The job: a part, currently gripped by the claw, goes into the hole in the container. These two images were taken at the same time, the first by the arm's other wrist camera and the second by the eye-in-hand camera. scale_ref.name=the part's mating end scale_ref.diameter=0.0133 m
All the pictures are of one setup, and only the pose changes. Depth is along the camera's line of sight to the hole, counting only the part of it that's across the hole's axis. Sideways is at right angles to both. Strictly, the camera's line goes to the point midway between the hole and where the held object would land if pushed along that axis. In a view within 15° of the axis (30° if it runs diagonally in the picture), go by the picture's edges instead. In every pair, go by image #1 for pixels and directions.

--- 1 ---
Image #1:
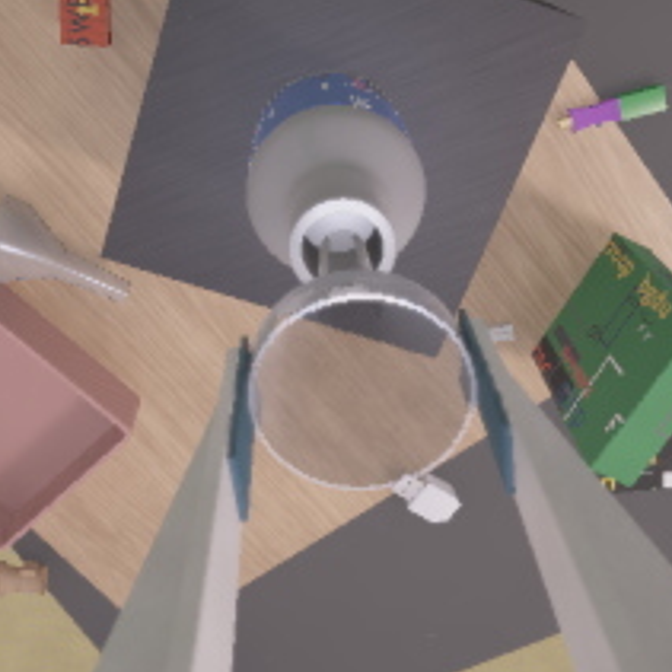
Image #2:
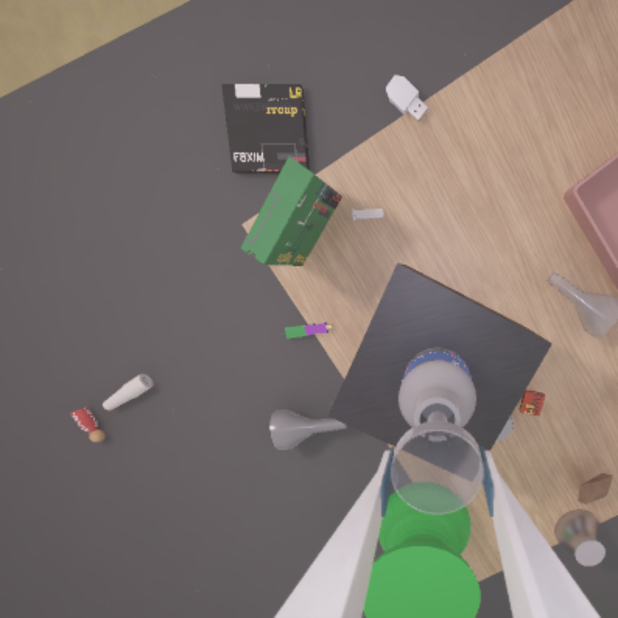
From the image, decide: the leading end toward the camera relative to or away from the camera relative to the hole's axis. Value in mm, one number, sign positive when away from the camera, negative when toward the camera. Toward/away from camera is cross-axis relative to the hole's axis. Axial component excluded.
0
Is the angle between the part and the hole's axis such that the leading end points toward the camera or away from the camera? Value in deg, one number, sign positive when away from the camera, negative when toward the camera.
0
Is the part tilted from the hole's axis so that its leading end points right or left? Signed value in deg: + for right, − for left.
0
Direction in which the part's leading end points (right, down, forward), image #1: [0.03, -0.38, 0.93]

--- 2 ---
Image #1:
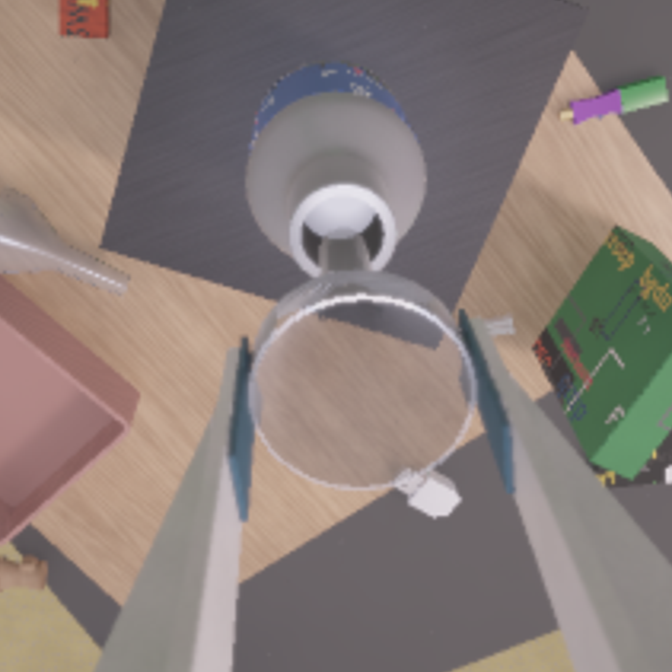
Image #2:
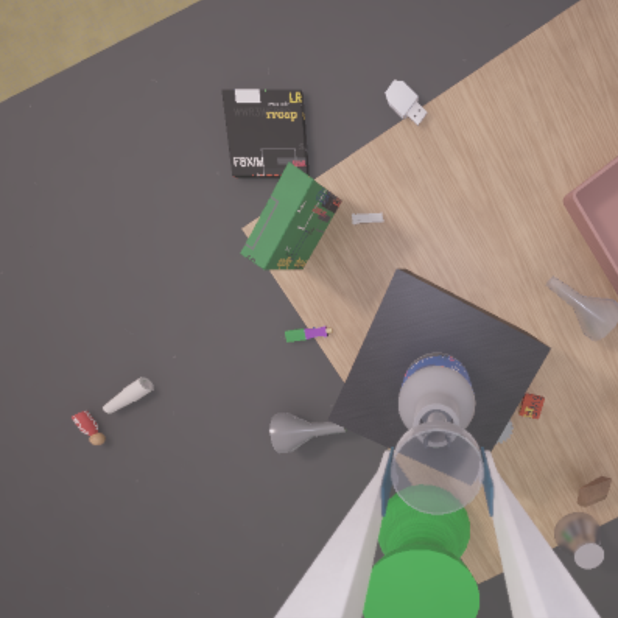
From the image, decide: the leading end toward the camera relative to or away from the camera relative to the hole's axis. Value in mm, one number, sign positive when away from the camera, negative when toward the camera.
+3
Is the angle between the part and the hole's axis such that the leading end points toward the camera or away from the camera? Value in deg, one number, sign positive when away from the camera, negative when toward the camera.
0
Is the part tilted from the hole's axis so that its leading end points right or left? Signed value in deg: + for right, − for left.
0
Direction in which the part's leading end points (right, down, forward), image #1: [0.03, -0.38, 0.92]

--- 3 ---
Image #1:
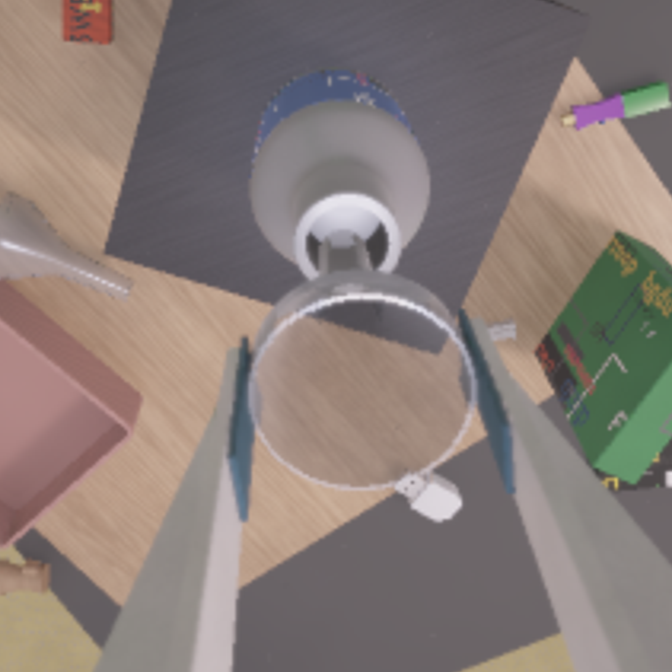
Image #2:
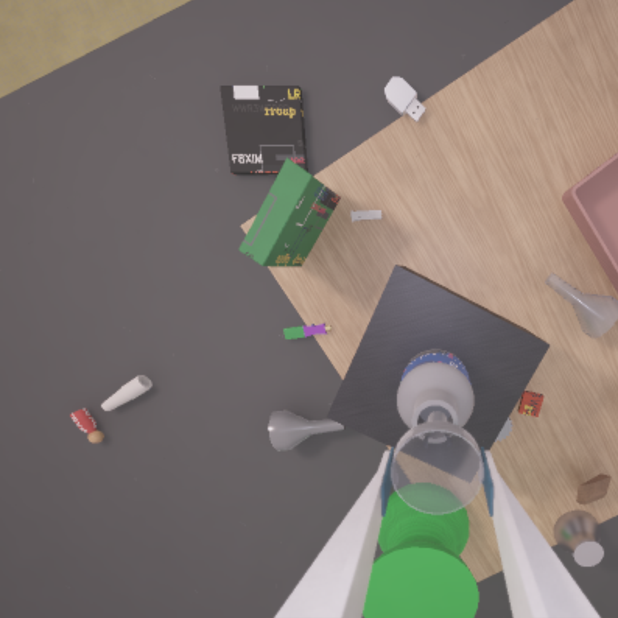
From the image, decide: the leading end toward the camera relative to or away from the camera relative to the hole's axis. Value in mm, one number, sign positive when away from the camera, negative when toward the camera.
+1
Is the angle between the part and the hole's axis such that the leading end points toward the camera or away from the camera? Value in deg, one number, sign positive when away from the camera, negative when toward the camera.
0
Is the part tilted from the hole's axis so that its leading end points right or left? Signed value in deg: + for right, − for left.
0
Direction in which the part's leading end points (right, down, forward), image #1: [0.03, -0.37, 0.93]

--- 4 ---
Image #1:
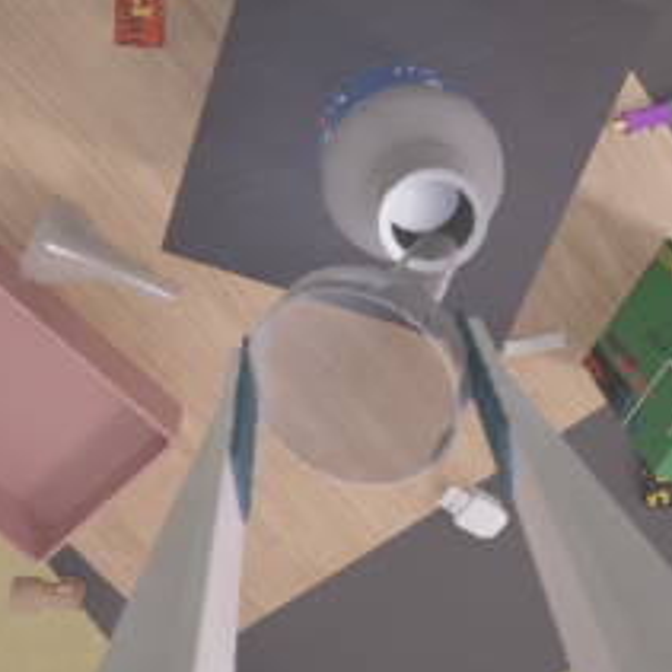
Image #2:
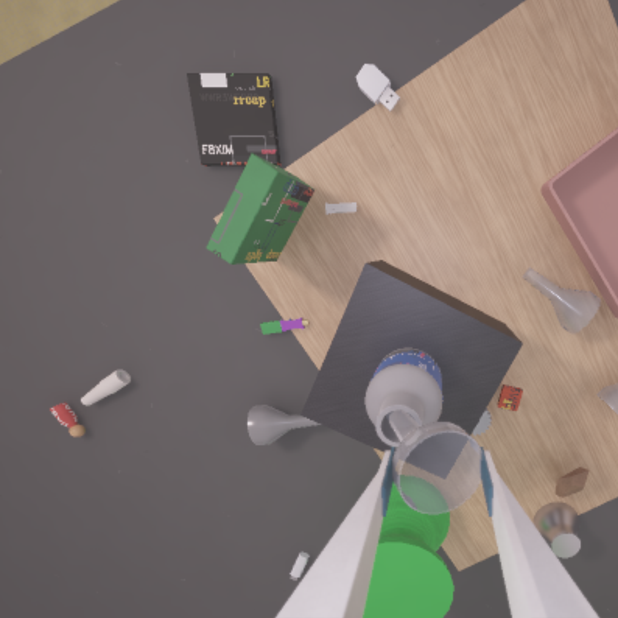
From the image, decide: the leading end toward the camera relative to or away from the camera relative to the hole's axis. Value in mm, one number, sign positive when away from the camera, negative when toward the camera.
+6
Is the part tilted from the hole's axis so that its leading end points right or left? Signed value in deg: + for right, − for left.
+20
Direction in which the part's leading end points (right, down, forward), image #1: [0.39, -0.36, 0.85]

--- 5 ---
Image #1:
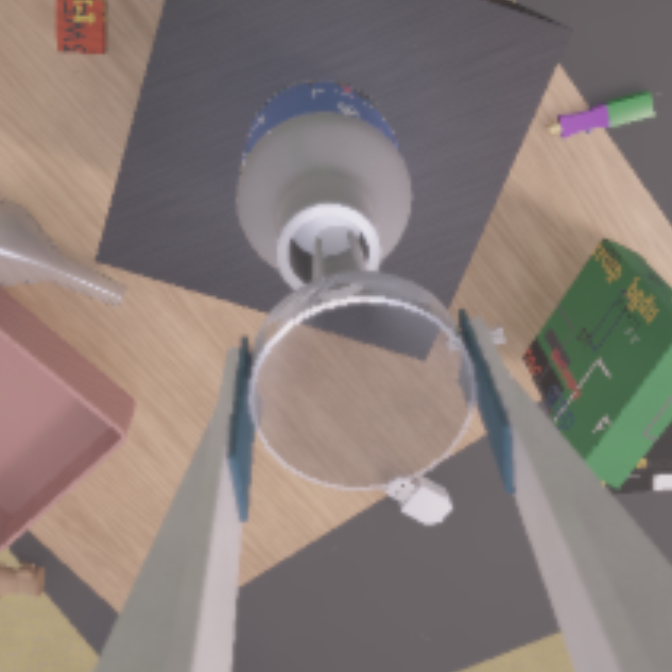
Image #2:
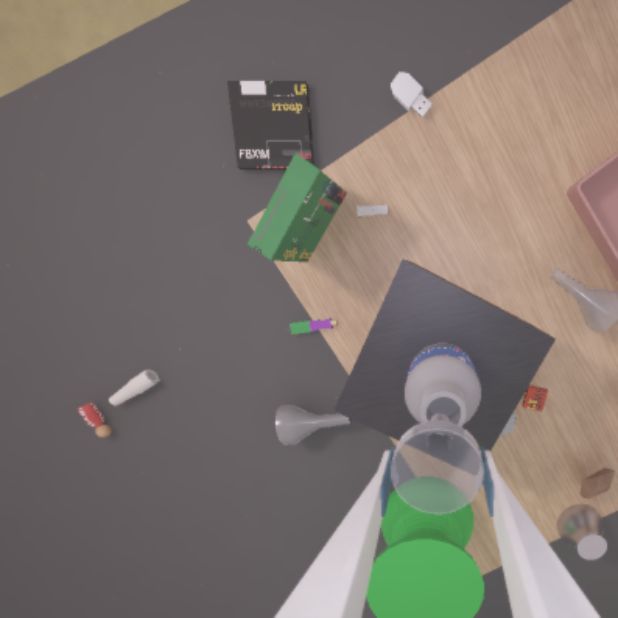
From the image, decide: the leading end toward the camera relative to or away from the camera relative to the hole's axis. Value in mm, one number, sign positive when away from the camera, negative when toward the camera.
-4
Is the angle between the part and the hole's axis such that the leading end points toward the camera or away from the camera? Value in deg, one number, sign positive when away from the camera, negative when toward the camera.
-2
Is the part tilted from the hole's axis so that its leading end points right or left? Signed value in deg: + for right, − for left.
-1
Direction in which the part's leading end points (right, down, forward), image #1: [0.01, -0.39, 0.92]
